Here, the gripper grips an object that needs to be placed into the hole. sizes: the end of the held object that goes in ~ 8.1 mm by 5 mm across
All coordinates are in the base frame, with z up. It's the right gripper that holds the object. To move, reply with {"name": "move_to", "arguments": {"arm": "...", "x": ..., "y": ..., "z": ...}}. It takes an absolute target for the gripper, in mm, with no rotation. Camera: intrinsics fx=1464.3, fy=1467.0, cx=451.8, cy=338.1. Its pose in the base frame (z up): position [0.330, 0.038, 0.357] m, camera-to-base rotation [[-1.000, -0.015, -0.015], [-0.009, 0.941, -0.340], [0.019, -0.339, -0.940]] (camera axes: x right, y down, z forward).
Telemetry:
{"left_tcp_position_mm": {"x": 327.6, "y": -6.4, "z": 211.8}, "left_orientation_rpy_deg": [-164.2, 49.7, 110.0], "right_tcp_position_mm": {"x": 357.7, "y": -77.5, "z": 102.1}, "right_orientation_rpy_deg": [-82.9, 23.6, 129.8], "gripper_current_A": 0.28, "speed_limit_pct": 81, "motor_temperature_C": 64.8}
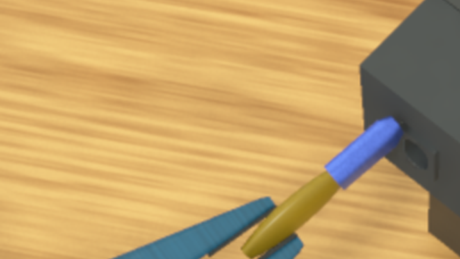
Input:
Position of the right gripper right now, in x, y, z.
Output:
{"x": 357.7, "y": -77.5, "z": 102.1}
